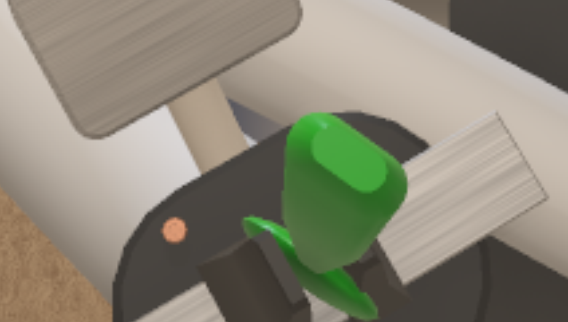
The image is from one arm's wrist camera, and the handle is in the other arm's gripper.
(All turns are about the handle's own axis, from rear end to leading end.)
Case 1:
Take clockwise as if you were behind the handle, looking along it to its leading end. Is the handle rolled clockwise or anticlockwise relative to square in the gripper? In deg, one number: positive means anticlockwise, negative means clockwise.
-25

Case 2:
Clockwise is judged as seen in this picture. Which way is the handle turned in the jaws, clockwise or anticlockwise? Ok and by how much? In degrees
25° anticlockwise

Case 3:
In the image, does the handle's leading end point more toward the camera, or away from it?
Toward
